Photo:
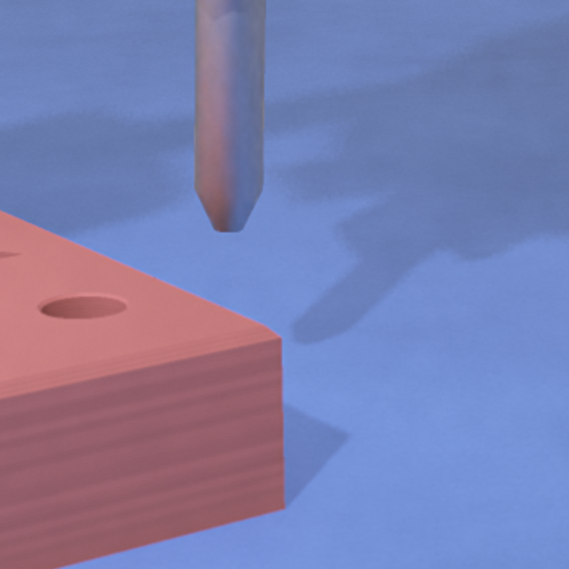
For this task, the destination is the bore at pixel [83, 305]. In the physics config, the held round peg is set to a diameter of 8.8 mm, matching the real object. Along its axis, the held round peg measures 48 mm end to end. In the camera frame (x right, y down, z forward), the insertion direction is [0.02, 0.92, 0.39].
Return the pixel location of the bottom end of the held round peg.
[228, 229]
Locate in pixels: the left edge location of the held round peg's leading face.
[213, 229]
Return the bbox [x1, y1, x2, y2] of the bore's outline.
[40, 293, 126, 318]
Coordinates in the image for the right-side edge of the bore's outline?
[126, 304]
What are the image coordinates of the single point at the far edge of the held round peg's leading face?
[227, 225]
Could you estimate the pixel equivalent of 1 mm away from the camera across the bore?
2.4
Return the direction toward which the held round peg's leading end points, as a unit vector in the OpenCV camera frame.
[-0.01, 0.92, 0.38]
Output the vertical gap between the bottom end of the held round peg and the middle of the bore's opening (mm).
2.5
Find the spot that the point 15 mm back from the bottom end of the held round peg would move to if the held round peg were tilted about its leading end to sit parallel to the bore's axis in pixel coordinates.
[225, 112]
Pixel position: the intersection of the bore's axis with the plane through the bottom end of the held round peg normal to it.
[82, 285]
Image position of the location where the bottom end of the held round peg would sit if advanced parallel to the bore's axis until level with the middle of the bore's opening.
[228, 248]
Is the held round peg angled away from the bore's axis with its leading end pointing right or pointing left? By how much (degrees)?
2° left
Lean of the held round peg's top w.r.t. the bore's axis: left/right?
right
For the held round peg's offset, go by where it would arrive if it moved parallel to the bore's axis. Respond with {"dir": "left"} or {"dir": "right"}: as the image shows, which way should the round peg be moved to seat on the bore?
{"dir": "left"}
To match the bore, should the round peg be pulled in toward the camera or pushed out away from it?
Pulled in
